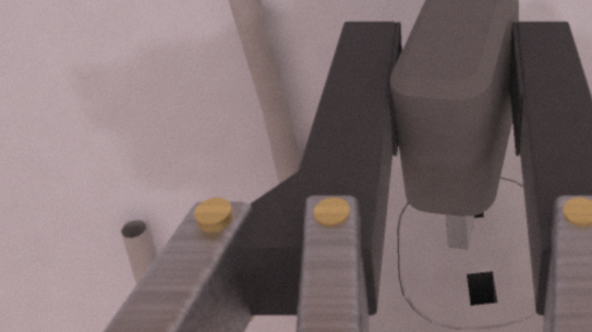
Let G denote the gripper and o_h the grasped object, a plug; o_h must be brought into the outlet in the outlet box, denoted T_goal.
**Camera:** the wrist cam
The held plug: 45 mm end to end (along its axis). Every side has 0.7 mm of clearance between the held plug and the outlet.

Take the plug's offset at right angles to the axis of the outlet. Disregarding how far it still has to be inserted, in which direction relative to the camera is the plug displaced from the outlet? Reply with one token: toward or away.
away

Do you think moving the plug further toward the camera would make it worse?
No

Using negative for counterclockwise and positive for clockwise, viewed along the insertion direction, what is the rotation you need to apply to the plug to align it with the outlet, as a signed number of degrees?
-16°

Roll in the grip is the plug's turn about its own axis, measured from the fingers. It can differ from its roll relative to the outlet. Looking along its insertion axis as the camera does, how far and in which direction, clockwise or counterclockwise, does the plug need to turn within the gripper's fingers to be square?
It needs to turn 11° counterclockwise in the fingers.

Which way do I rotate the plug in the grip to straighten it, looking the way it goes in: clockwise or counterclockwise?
counterclockwise

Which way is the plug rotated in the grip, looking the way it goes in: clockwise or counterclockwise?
clockwise
